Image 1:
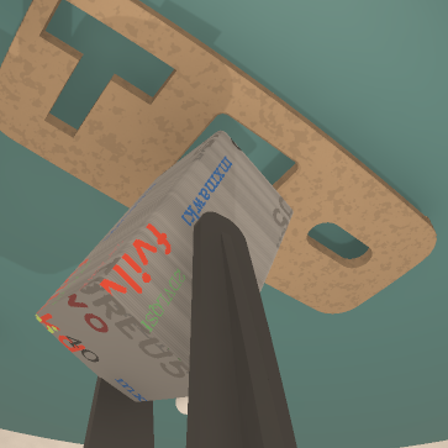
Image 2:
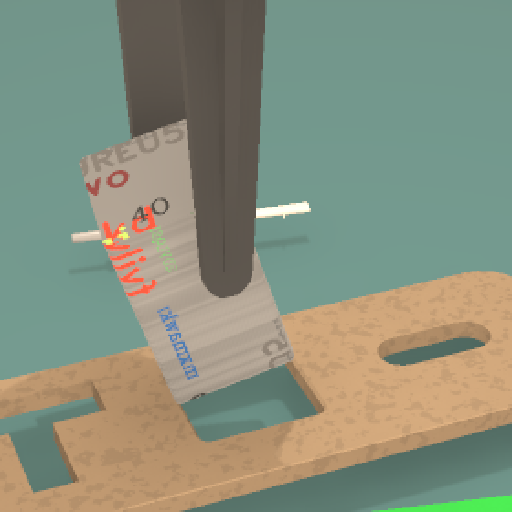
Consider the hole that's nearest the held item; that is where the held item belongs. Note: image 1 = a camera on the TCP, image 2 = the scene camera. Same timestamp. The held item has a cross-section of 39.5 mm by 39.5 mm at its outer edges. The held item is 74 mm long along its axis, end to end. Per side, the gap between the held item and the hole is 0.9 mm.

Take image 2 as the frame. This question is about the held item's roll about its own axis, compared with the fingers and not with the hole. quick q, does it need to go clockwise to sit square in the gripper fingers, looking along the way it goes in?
no
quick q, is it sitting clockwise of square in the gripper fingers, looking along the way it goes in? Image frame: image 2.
yes
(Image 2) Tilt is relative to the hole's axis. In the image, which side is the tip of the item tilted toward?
Right
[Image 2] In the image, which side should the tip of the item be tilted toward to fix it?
Left
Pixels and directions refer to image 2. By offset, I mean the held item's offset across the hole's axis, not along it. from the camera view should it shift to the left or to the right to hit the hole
to the right
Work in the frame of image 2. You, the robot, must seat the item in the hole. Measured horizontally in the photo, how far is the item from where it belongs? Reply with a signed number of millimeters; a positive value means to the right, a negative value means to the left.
-6 mm
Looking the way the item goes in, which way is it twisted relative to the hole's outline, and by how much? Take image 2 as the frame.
Clockwise, 7°
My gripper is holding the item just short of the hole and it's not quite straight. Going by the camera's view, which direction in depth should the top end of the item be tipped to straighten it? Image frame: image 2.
Away from the camera
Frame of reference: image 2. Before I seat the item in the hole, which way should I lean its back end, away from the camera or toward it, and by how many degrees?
Away from the camera, by 16 degrees.
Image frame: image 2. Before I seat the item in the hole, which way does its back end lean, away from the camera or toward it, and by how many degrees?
Toward the camera, by 16 degrees.
